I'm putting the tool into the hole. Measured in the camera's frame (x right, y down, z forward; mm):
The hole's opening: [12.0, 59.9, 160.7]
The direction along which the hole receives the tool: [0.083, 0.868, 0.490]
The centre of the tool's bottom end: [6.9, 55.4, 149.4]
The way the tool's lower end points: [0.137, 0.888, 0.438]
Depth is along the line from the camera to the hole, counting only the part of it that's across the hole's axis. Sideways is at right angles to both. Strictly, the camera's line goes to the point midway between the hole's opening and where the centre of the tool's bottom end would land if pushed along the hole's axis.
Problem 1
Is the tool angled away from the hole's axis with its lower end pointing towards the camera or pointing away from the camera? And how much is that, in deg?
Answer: Towards, 3°
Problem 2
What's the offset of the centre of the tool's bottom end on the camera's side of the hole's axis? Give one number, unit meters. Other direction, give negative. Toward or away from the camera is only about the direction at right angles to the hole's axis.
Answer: 0.0076
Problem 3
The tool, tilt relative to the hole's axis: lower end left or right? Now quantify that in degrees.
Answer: Right, 3°
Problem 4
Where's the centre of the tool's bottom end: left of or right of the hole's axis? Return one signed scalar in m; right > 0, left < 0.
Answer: -0.0044
